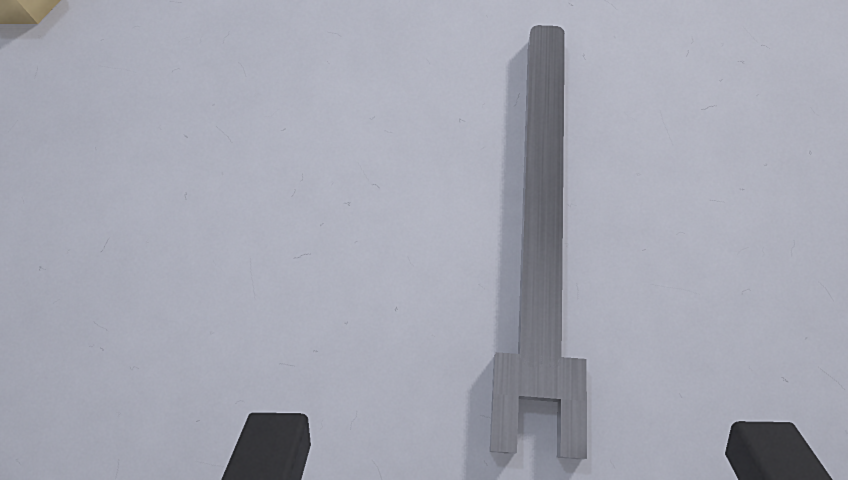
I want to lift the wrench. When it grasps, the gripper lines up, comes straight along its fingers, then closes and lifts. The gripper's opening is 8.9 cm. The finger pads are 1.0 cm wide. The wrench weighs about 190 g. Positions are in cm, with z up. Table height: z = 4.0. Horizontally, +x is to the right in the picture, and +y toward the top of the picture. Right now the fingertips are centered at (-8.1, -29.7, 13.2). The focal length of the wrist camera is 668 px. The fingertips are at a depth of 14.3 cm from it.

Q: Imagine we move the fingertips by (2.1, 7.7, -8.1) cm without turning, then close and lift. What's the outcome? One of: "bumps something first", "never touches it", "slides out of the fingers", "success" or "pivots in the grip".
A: slides out of the fingers

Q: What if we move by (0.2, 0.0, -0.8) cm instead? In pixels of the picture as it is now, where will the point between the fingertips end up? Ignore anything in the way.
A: (519, 437)
